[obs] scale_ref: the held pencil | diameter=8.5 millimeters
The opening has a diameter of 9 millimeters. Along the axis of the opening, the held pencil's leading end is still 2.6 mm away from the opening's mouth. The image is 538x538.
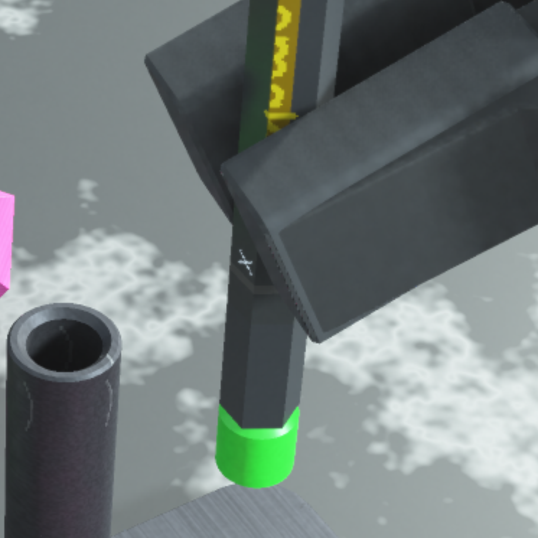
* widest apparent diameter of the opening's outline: 77 px
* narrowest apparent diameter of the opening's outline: 53 px
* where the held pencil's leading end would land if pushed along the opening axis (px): (251, 480)
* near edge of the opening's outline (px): (61, 366)
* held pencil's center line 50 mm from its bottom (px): (288, 97)
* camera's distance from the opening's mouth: 24.2 cm
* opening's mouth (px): (64, 339)
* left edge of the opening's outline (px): (25, 336)
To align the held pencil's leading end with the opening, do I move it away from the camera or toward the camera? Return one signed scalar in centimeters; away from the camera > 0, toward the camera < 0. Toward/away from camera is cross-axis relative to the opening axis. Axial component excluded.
2.01
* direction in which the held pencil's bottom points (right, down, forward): [-0.04, 0.77, 0.64]
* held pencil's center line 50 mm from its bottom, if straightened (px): (298, 94)
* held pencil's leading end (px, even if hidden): (253, 464)
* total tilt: 1.3°
